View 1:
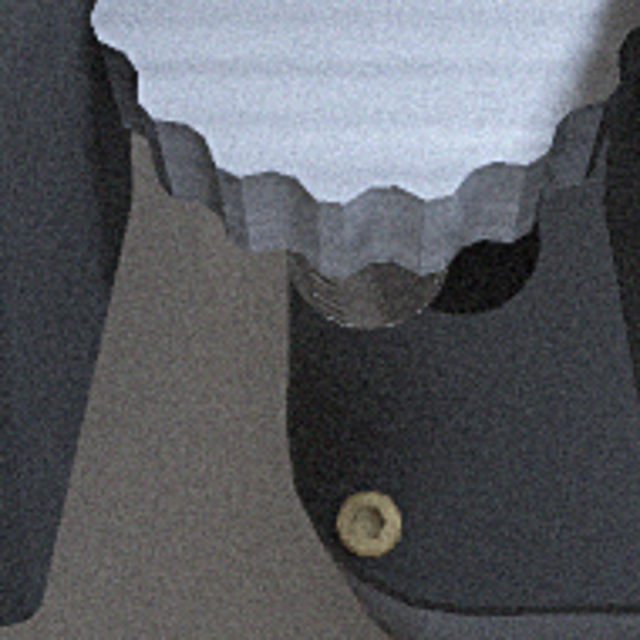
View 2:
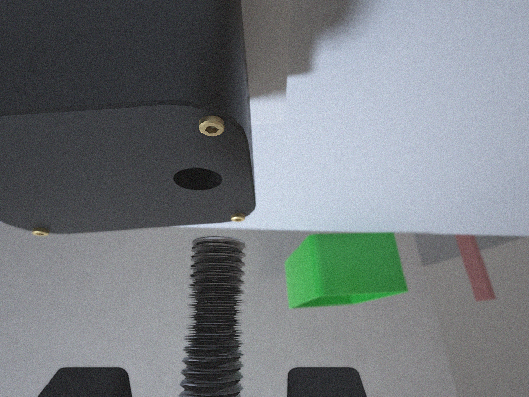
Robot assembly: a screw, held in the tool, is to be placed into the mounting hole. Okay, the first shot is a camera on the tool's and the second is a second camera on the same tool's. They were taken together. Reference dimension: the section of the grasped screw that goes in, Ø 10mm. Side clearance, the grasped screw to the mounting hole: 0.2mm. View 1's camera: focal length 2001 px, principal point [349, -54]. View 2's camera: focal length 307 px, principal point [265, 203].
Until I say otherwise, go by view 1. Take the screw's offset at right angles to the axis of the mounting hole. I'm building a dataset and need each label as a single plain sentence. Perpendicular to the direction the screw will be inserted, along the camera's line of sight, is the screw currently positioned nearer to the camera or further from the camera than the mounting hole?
It is positioned nearer to the camera.

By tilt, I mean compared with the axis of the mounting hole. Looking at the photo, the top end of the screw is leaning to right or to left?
right

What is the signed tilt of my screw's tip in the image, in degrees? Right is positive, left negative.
-4°

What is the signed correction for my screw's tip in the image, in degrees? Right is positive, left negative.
4°

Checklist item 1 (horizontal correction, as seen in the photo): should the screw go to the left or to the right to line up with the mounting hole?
Right

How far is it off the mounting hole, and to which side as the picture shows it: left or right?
6.0 mm to the left

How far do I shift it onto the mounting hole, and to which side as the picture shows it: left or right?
6.0 mm to the right

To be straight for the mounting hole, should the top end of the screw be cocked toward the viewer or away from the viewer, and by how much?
Toward the viewer, 2°

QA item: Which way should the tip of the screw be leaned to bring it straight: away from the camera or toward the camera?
The tip should be leaned 2° away from the camera.
